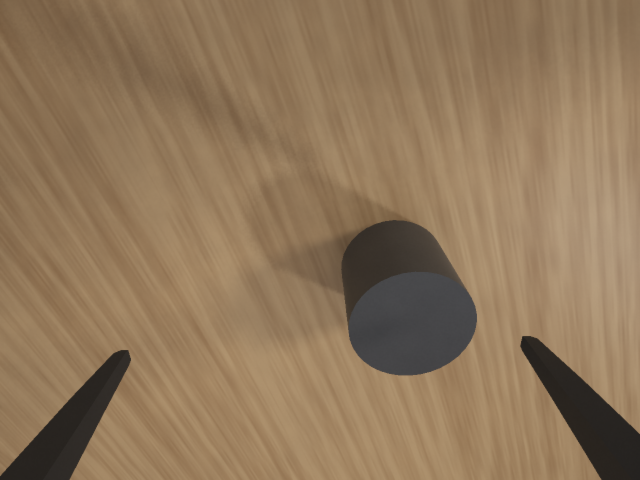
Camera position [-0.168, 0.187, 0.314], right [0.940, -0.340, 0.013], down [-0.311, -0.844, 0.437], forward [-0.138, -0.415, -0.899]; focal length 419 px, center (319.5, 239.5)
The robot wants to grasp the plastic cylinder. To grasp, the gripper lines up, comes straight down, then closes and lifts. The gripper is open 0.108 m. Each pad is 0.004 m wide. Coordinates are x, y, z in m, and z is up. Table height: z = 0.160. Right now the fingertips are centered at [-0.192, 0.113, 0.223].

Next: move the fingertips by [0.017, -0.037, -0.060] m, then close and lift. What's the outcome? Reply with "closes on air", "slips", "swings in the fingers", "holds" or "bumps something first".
slips
